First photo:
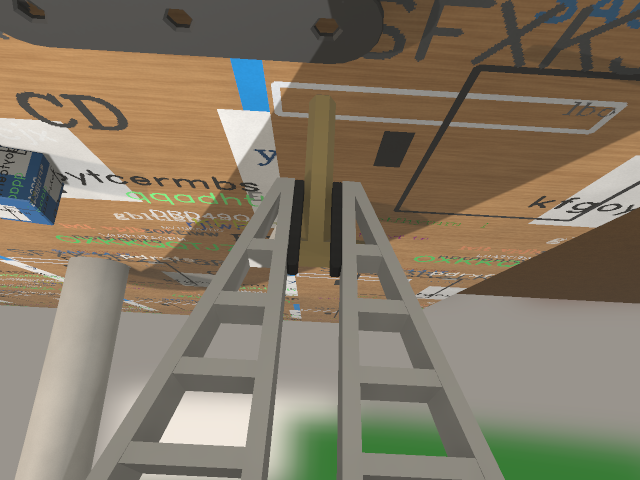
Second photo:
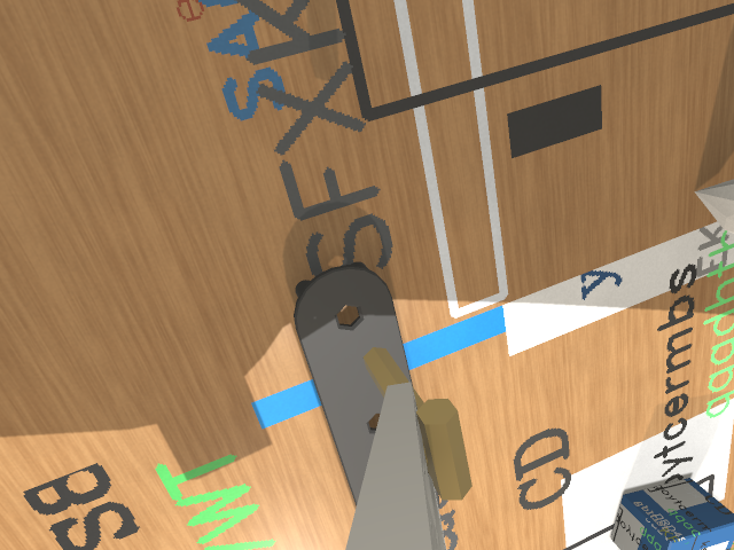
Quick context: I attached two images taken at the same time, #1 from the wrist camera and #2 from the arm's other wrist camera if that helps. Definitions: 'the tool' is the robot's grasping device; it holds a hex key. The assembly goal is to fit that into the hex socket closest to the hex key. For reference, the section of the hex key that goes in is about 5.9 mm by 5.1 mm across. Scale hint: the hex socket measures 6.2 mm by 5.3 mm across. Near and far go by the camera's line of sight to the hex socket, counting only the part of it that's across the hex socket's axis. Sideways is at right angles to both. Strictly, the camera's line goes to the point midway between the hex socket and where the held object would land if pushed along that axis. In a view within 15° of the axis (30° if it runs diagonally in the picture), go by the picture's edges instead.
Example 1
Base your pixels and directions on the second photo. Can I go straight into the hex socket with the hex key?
Yes. It's lined up and straight, so push it straight in.
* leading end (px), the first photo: x=322, y=101
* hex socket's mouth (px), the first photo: x=326, y=30
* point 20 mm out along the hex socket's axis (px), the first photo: x=322, y=103
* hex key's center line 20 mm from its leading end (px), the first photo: x=318, y=184
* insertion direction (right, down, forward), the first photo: [0.05, -0.96, 0.29]
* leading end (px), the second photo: x=375, y=357
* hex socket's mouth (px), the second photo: x=349, y=317
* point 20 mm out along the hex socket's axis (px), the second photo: x=376, y=359
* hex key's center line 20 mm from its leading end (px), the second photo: x=412, y=414
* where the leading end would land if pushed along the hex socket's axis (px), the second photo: x=349, y=317
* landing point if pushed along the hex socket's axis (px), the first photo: x=326, y=30
